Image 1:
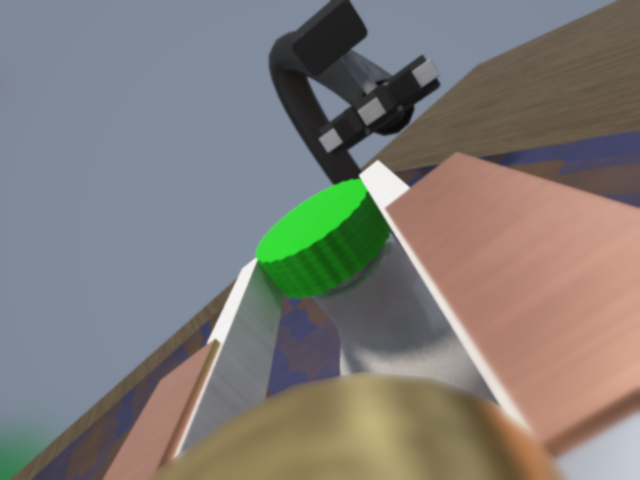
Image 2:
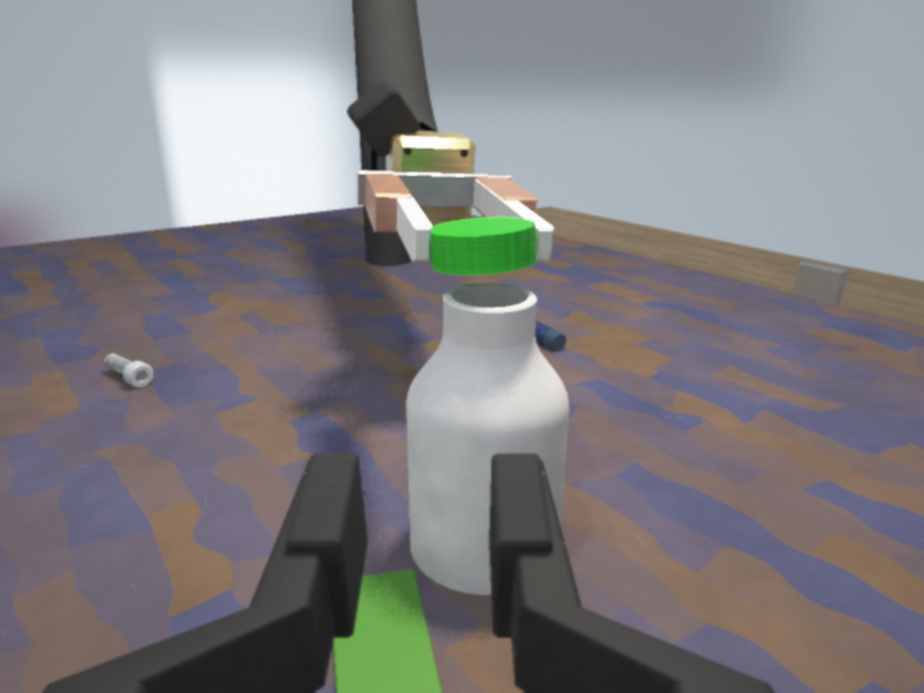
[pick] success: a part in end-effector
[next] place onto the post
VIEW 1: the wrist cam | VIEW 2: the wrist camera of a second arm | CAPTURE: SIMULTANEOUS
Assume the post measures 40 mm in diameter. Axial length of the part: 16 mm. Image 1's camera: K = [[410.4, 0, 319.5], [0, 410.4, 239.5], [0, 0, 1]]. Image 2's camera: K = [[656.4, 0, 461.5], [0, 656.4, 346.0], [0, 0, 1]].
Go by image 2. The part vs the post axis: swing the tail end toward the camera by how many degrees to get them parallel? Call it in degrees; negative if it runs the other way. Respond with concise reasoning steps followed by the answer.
If it were straight, the part would be seen about 76° from end-on
It's seen about 78° from end-on
Its tail end leans 78 - 76 = 2° away from the camera, so its bottom points toward the camera
So: 2
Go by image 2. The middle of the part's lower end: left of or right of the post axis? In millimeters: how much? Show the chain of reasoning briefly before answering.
Bottom at [483, 262], post at [489, 295]
Gap along the axis ≈ 11.4 mm
Pushed straight on, it lands at [483, 287]
Its miss has a component of 6.5 px left
Scale that way ≈ 2.29 px/mm
Offset = 6.5 / 2.29 = 2.8 mm
So: Left, 2.8 mm
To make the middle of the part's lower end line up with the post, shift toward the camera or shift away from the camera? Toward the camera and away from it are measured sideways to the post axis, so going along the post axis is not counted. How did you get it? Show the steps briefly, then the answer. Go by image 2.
Image 2: bottom at [483, 262], post at [489, 295]
Image 1: bottom at [334, 253], post at [349, 263]
Let g be the gap along the axis, d the offset away from image 2's camera, and s the offset to the right in image 2
s ≈ -2.9 mm
In image 2 it looks 14.5 mm out along the axis: 0.95 g + 0.3 d = 14.5
In image 1 it looks 6.1 mm out along the axis: 0.93 g - 0.34 d + 0.15 s = 6.1
Solving: g = 11.4 mm, d = 12.1 mm
So: Toward
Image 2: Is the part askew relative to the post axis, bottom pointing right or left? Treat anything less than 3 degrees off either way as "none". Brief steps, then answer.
Bottom at [483, 262]
10 mm back along its center line: [482, 240]
If it were straight, that would be at [484, 240]
The difference has a component of 1.8 px left
At about 2.31 px/mm, that's 1.8 / 2.31 = 0.8 mm
Its tail end leans asin(0.8 / 10) = 5° that way, so its bottom points right
So: Right
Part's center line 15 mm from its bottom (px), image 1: [311, 220]
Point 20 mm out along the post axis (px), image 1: [319, 224]
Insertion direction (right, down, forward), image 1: [0.59, 0.75, 0.29]
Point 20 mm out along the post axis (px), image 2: [490, 249]
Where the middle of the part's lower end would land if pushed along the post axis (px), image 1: [352, 276]
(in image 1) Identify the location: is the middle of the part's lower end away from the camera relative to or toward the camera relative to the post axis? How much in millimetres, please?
Toward, 12.2 mm
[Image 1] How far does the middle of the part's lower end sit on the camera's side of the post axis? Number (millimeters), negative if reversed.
12.2
